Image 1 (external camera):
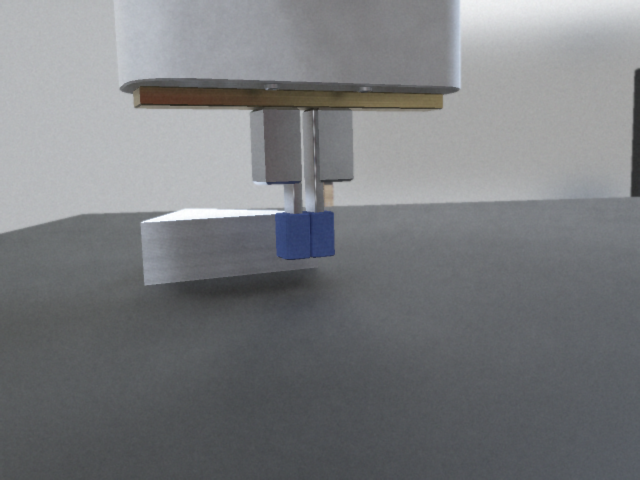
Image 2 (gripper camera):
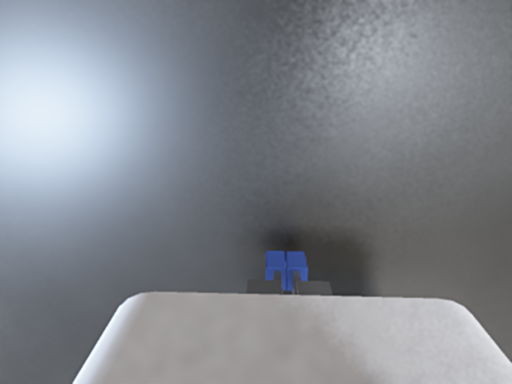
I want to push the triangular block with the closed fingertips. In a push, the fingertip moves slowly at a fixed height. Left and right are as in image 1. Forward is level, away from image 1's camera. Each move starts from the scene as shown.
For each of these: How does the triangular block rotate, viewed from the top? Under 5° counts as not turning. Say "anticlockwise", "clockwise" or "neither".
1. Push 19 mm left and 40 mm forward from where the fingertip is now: anticlockwise
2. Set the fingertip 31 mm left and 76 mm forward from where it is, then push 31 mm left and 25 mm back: anticlockwise
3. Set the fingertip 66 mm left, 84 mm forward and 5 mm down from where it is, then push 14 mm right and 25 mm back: neither
